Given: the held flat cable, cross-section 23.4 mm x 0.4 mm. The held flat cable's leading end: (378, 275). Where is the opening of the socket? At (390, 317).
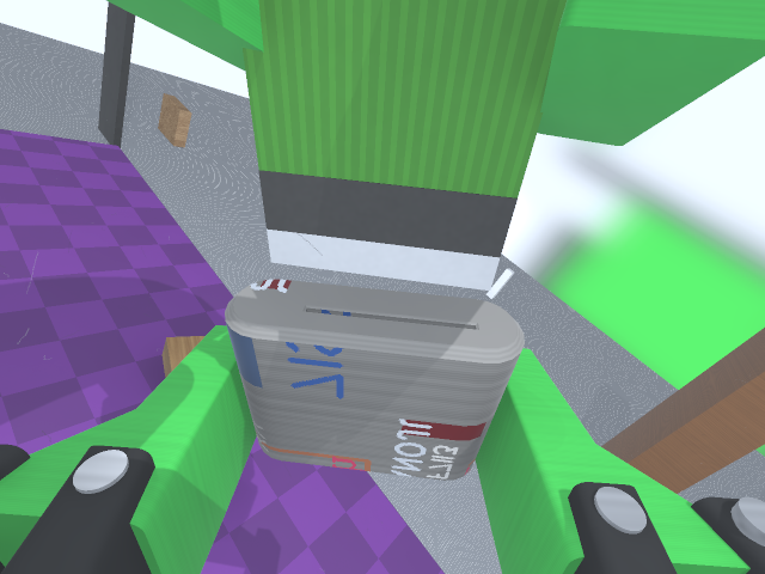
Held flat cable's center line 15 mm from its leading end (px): (388, 123)
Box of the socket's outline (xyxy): [306, 306, 475, 327]
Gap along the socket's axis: 11.5 mm
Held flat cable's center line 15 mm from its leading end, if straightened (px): (388, 124)
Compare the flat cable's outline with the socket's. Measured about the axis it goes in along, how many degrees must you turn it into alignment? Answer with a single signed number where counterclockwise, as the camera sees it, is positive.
+2.9 degrees
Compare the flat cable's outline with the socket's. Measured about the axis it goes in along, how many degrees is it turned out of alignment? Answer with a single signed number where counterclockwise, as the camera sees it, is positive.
-2.9 degrees
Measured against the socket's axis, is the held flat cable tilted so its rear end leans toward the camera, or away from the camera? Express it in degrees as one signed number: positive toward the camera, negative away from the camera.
-1.5
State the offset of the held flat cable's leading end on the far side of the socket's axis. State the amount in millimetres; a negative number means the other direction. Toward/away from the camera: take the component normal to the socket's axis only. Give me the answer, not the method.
-6.4
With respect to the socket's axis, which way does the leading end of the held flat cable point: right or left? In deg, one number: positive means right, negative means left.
-0.1
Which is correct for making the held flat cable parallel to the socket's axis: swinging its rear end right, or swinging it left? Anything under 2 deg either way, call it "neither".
neither
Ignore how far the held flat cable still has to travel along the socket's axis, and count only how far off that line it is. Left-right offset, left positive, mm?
1.9 mm
